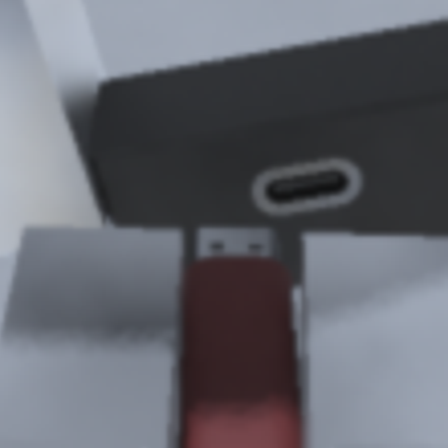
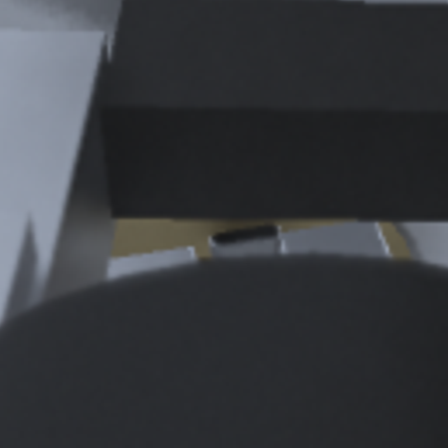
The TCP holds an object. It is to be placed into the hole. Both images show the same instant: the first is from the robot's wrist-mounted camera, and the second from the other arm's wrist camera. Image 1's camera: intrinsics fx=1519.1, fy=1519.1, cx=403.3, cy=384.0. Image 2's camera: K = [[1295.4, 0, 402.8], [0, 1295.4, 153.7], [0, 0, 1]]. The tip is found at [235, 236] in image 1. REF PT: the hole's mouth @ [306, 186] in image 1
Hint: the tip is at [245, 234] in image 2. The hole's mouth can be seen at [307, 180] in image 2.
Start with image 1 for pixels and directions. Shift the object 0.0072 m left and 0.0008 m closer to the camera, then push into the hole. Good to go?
Not yet. That move goes the wrong way. Swing the object's tail end 2° closer to the camera, pivoting on its tip. Roll it 14° counterclockwise, as seen from its tail end. Move the object 0.0072 m right and 0.0008 m closer to the camera. Then slide it straight in.
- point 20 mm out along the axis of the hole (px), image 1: [311, 303]
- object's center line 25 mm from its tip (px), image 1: [240, 409]
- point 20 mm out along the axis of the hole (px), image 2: [306, 304]
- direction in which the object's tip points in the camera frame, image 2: [0.03, -0.75, -0.66]
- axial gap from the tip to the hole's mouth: 0.0078 m
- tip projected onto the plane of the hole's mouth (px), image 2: [243, 183]
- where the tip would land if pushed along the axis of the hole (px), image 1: [236, 193]
